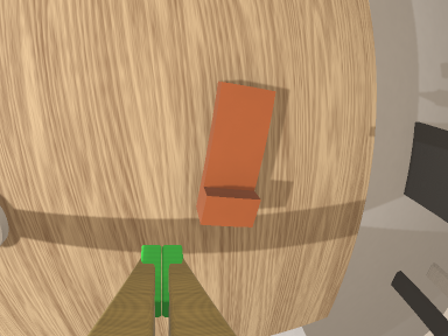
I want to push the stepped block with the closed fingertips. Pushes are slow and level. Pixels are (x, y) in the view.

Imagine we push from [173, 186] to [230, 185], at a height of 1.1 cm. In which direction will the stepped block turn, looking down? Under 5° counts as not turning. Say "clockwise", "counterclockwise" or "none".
counterclockwise
